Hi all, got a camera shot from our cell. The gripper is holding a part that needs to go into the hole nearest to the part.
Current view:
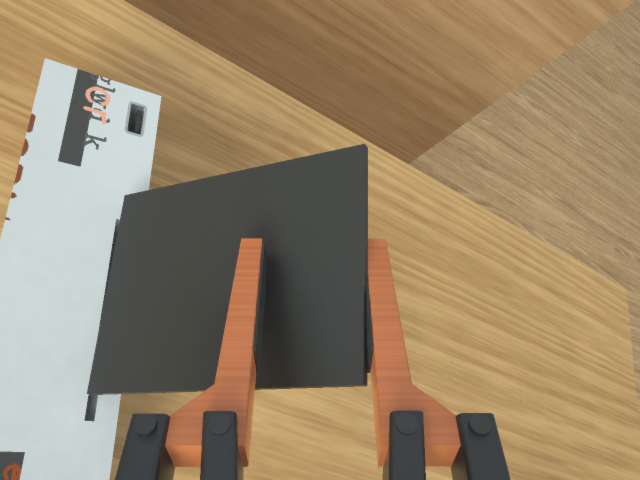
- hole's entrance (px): (106, 312)
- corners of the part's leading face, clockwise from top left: (123, 196), (129, 199), (92, 393), (86, 392)
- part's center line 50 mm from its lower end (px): (240, 271)
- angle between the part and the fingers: 79°
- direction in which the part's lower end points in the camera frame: [-0.91, 0.13, 0.40]
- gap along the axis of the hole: 3.0 mm
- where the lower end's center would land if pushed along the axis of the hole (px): (107, 291)
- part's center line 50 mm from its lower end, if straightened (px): (152, 232)
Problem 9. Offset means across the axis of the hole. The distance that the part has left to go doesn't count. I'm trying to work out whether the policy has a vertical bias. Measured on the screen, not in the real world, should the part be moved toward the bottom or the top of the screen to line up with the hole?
Bottom
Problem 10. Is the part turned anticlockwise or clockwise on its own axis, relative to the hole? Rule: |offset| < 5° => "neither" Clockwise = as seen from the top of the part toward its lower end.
neither
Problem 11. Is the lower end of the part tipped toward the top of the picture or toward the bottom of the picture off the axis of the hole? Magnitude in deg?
up, 2°
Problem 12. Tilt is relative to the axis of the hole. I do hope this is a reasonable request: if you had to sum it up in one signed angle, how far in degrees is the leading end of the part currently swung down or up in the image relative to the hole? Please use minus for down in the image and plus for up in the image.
+2°
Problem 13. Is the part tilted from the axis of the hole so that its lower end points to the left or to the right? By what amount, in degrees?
left, 34°
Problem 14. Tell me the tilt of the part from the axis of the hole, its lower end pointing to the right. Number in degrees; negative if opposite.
-34
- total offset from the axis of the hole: 7.3 mm
